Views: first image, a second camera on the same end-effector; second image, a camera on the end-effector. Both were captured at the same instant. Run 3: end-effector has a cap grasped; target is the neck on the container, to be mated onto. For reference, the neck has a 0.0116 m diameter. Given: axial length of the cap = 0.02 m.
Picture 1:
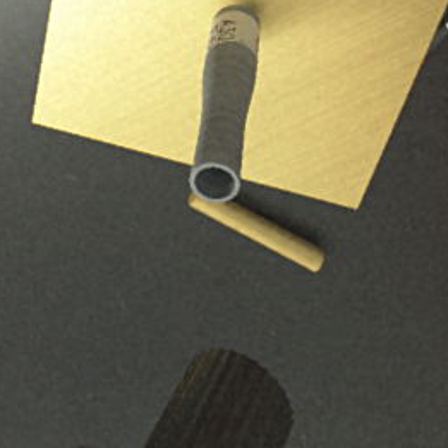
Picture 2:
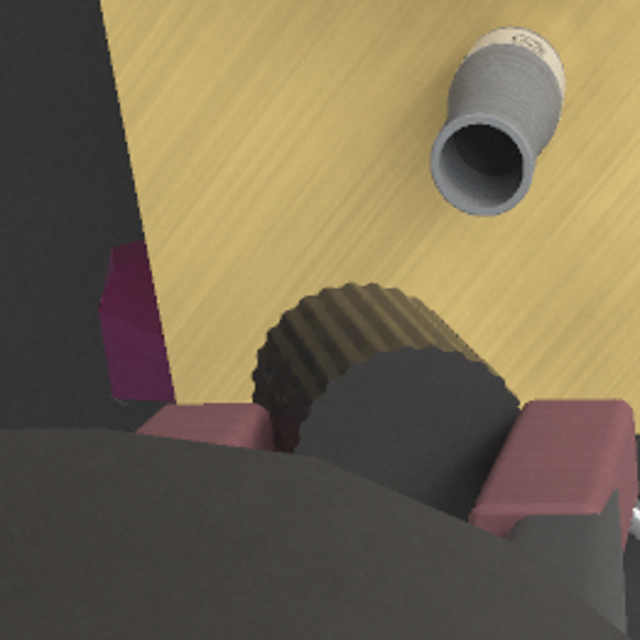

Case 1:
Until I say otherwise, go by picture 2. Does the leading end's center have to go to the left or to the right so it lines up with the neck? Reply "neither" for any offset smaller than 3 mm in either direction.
Right

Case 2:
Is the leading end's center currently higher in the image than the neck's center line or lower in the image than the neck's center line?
Lower

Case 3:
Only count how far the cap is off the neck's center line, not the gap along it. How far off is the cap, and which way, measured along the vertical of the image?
8.2 mm toward the bottom

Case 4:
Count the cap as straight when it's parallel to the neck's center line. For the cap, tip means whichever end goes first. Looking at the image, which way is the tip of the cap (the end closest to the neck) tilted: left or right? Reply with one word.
left

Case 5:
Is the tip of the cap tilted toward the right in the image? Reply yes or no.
no
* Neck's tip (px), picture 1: (214, 183)
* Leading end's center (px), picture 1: (239, 395)
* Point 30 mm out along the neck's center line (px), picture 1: (199, 296)
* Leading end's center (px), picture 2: (360, 385)
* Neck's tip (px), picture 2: (481, 166)
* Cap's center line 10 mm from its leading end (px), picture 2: (386, 420)
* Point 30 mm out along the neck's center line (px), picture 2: (459, 227)
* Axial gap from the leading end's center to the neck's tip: 52.0 mm
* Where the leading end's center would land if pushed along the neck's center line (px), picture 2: (425, 239)
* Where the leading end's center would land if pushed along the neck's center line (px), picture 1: (254, 164)

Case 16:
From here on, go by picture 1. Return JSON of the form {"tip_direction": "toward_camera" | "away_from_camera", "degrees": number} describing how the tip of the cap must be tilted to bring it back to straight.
{"tip_direction": "toward_camera", "degrees": 3}

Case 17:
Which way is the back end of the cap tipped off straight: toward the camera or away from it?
The back end is tipped toward the camera.
